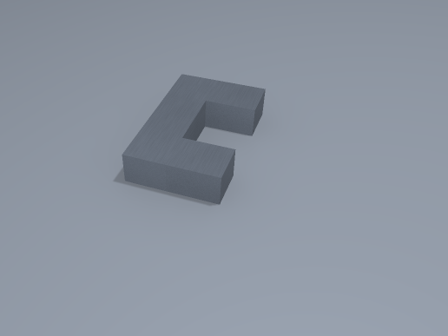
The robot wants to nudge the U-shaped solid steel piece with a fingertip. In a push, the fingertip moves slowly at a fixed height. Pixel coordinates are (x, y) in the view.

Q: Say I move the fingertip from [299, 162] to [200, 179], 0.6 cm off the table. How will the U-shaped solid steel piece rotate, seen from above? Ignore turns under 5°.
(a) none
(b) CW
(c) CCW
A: b
